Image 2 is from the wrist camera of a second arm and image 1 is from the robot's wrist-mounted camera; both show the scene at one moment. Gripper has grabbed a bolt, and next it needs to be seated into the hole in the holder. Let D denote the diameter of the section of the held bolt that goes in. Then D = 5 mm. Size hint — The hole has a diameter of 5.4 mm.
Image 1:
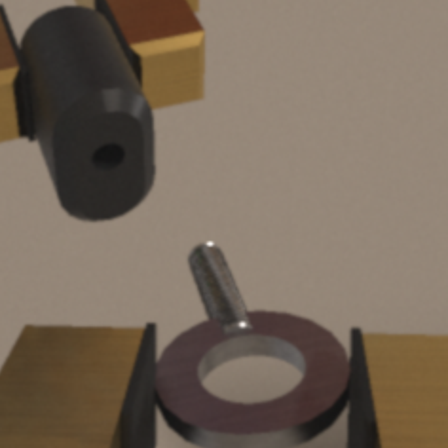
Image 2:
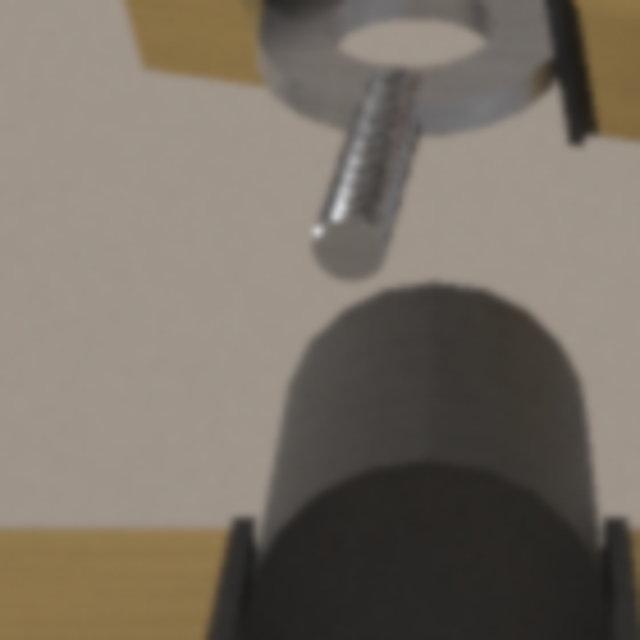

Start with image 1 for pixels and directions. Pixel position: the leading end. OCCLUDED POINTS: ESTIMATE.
(205, 257)

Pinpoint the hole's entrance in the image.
(108, 156)

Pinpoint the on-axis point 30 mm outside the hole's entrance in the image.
(167, 296)

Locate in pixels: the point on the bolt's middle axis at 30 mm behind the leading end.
(258, 393)

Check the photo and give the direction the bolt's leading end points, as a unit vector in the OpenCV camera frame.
[-0.24, -0.36, 0.90]

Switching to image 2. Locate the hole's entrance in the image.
(438, 469)

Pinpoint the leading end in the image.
(348, 251)

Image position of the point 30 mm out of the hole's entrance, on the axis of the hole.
(444, 286)

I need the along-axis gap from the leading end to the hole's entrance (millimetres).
28 mm

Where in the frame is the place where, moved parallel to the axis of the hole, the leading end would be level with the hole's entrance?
(324, 414)

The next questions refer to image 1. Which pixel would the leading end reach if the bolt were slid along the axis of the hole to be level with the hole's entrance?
(145, 133)

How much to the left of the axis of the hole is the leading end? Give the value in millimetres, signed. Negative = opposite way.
-7

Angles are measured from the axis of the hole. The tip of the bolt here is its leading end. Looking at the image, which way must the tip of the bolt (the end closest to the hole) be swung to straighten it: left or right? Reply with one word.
left

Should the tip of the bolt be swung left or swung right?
It should be swung left.

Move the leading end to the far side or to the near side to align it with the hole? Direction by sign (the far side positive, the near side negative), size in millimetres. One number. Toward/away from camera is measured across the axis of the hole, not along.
1

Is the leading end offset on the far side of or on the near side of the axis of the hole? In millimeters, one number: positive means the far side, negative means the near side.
-1

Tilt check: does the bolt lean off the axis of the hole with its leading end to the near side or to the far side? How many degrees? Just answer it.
far side, 17°

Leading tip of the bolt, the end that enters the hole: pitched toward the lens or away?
Away

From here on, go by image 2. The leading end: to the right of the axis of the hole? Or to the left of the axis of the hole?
left

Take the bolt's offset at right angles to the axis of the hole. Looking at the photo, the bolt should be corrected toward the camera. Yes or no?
No

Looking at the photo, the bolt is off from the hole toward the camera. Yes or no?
Yes

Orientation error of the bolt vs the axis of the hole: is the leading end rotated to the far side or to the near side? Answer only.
far side
